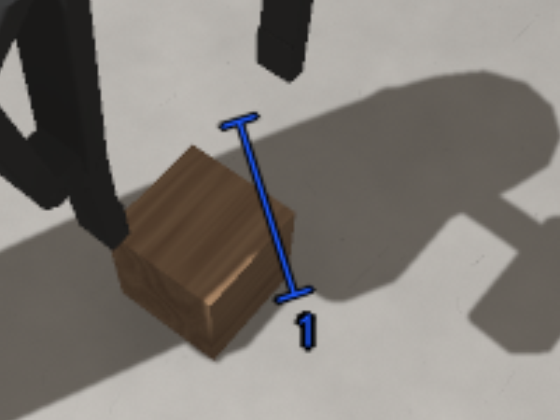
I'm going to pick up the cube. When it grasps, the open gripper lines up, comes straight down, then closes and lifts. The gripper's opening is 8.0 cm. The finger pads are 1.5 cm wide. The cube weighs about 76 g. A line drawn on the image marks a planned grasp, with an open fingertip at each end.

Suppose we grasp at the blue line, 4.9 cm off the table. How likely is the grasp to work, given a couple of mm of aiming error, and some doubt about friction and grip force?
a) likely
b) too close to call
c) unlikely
c
